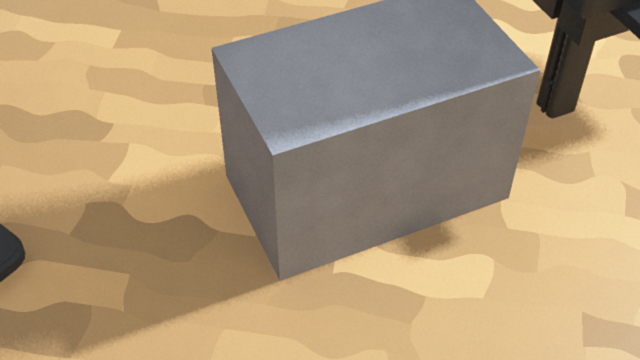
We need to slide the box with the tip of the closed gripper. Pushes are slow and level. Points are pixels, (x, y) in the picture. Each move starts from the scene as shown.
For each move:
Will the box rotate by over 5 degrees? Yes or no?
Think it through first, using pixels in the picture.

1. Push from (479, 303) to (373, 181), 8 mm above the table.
Center of mass: (369, 127)
The line of the push goes through the center of mass.
That leaves almost no lever to turn it.
Answer: No

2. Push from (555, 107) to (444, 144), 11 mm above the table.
Center of mass: (369, 127)
The line of the push goes through the center of mass.
That leaves almost no lever to turn it.
Answer: No

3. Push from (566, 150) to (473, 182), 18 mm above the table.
Center of mass: (369, 127)
Looking along the push, its line passes 31 mm left of the center of mass.
Pushing on the left turns it clockwise.
Answer: Yes

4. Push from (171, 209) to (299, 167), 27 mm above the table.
Center of mass: (369, 127)
Looking along the push, its line passes 1 mm left of the center of mass.
That leaves almost no lever to turn it.
Answer: No

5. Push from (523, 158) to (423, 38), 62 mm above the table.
Center of mass: (369, 127)
Looking along the push, its line passes 34 mm right of the center of mass.
Pushing on the right turns it counterclockwise.
Answer: Yes

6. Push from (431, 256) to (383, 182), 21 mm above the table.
Center of mass: (369, 127)
Looking along the push, its line passes 1 mm left of the center of mass.
That leaves almost no lever to turn it.
Answer: No

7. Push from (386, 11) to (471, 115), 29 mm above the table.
Center of mass: (369, 127)
Looking along the push, its line passes 50 mm left of the center of mass.
Pushing on the left turns it clockwise.
Answer: Yes

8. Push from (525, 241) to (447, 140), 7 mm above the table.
Center of mass: (369, 127)
Looking along the push, its line passes 46 mm right of the center of mass.
Pushing on the right turns it counterclockwise.
Answer: Yes
